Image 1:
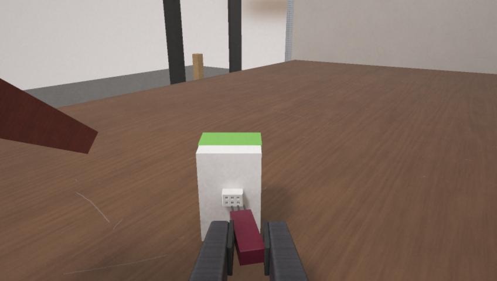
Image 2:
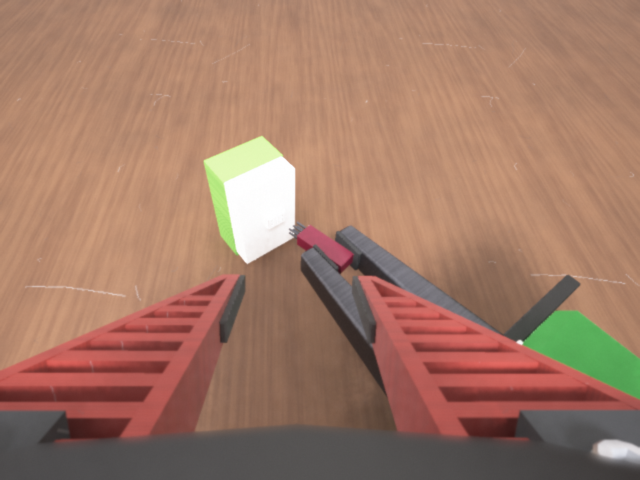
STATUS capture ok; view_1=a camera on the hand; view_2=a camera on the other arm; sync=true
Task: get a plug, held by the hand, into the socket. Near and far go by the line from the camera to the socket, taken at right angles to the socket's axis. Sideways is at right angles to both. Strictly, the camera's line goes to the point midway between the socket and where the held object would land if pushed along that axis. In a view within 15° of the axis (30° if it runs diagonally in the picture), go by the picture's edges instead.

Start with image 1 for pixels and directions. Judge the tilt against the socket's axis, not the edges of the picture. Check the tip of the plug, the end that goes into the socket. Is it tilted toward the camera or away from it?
Away from it

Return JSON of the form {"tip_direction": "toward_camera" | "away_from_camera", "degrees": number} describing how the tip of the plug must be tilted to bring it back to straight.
{"tip_direction": "toward_camera", "degrees": 3}

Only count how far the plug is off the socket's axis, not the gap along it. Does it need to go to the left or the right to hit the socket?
left

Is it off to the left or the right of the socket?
right

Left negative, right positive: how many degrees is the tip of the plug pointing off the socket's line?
-11°
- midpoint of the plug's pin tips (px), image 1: (237, 208)
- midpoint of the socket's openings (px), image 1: (232, 200)
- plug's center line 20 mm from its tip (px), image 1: (246, 237)
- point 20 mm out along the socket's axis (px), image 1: (229, 228)
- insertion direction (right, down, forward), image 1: [0.00, -0.36, 0.93]
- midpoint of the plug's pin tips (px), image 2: (293, 227)
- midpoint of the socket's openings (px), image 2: (277, 220)
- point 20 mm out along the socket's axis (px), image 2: (303, 248)
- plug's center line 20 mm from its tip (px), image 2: (327, 251)
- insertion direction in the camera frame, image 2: [-0.61, -0.63, 0.47]
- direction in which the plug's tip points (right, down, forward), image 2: [-0.75, -0.51, 0.41]
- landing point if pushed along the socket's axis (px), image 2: (282, 215)
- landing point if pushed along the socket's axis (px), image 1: (238, 197)

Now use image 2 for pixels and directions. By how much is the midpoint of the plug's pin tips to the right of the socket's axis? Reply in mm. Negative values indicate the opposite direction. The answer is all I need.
3

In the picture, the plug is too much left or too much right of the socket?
Too much right
